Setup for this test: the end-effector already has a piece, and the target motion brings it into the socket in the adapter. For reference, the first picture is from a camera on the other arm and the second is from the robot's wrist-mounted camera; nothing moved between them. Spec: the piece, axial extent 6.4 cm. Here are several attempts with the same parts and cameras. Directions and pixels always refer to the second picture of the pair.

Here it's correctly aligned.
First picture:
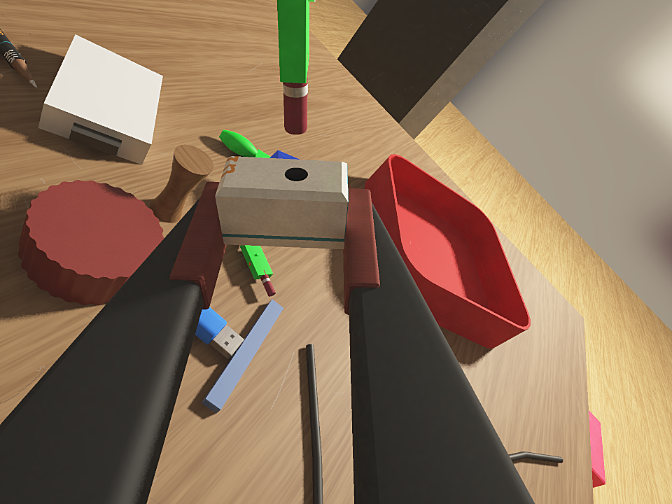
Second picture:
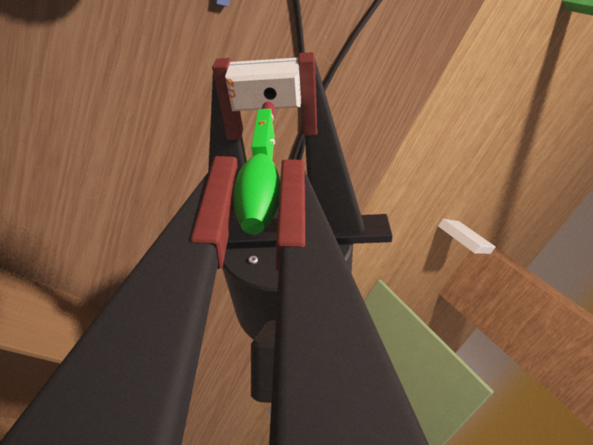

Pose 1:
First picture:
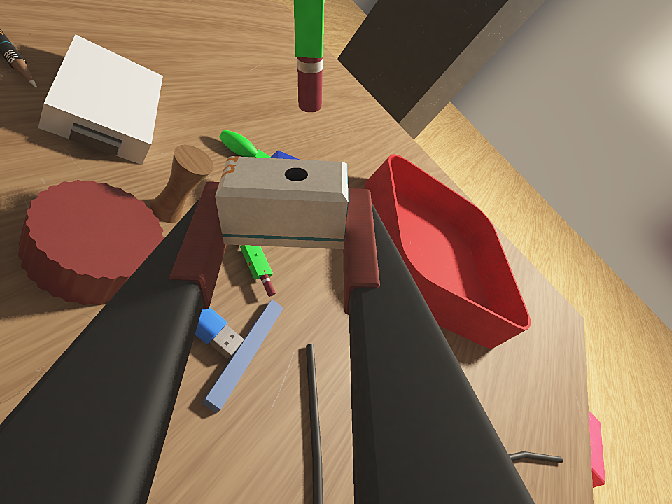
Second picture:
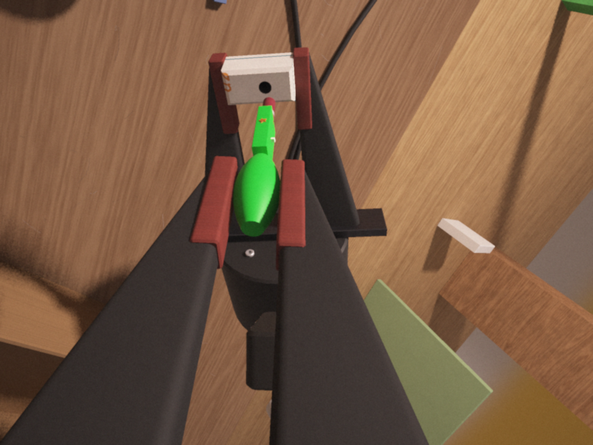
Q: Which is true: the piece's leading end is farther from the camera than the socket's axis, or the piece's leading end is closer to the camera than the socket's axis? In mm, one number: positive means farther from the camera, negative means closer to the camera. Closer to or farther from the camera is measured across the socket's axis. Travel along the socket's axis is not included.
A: -1.9

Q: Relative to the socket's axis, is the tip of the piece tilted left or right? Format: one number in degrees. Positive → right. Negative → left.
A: 0

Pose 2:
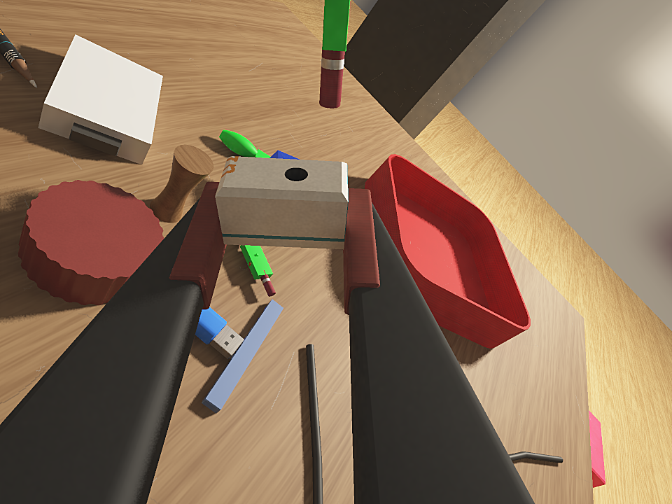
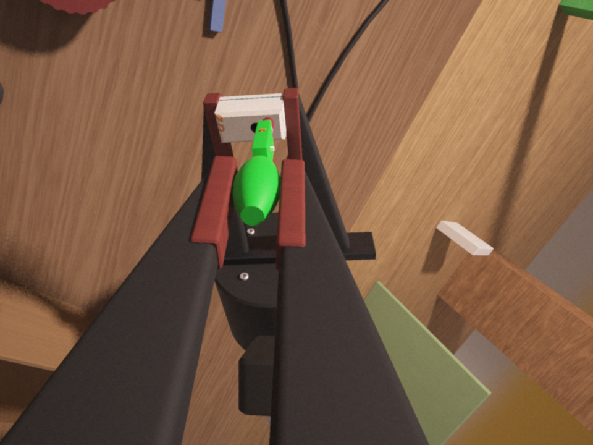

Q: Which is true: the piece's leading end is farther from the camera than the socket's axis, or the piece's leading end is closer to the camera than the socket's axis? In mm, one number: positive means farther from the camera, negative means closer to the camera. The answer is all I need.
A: -10.5

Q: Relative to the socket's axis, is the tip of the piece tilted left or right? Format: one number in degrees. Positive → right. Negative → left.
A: 1

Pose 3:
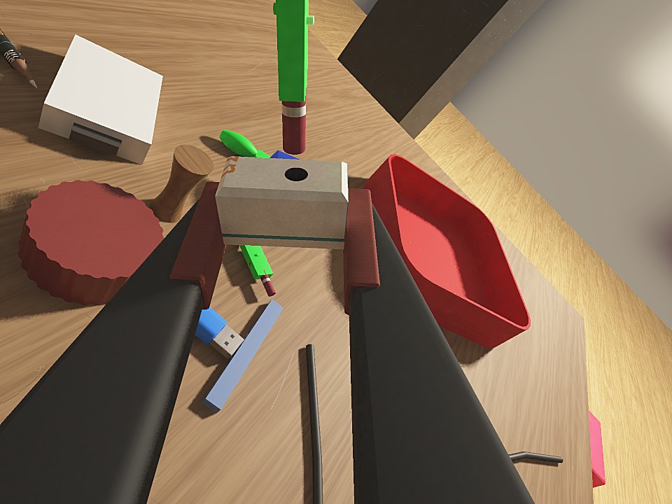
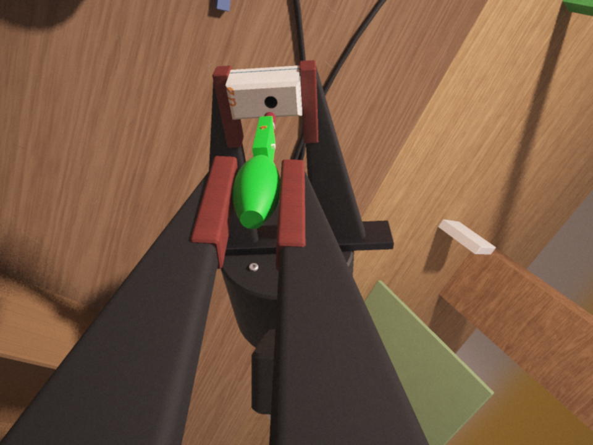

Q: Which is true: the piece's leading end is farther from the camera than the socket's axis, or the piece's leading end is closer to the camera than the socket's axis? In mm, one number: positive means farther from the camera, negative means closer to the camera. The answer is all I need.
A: 2.3

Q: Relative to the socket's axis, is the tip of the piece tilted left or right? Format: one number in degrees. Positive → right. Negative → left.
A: 1
